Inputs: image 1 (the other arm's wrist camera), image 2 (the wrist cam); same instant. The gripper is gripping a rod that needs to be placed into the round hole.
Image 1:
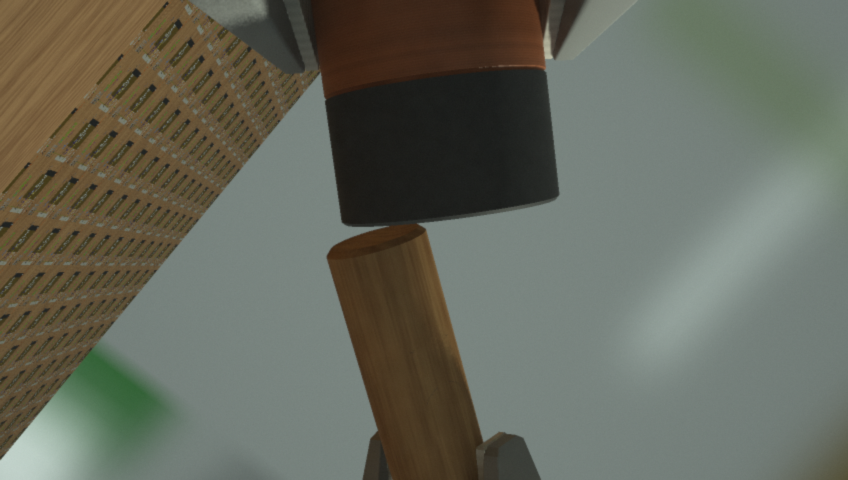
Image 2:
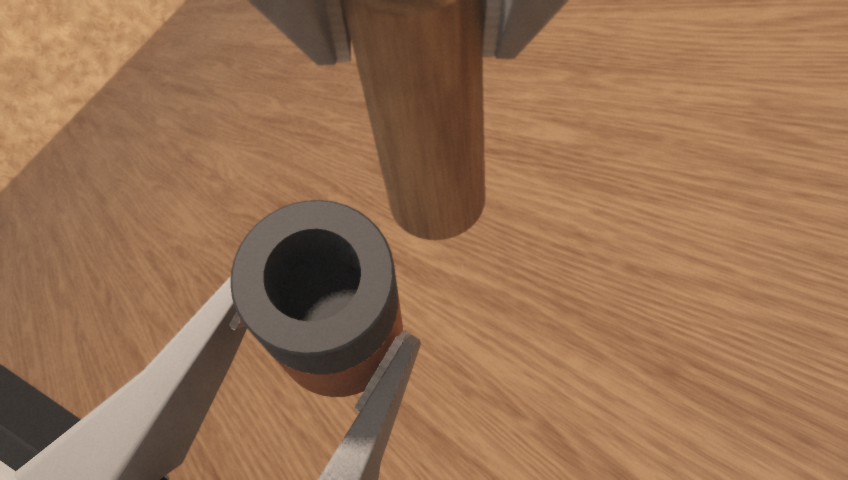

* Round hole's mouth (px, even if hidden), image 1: (450, 210)
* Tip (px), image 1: (374, 236)
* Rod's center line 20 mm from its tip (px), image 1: (411, 367)
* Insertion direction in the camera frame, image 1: [-0.13, -0.99, -0.11]
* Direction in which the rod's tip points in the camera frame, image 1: [-0.26, -0.95, -0.18]
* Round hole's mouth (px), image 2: (312, 273)
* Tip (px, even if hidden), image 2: (437, 201)
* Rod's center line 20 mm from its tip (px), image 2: (427, 118)
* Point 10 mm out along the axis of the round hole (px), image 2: (301, 250)
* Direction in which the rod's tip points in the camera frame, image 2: [0.08, 0.49, 0.87]
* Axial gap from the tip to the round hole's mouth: 4 mm
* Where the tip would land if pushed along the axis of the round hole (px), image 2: (437, 210)
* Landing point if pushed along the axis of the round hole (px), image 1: (371, 210)
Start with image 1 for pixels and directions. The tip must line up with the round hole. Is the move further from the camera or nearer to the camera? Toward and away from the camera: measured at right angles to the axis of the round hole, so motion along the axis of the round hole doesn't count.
Nearer
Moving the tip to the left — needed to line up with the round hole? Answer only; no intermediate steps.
No
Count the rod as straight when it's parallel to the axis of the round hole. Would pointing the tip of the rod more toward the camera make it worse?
Yes
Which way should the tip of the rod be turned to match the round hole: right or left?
Right
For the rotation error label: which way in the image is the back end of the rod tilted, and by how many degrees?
Right, 8°
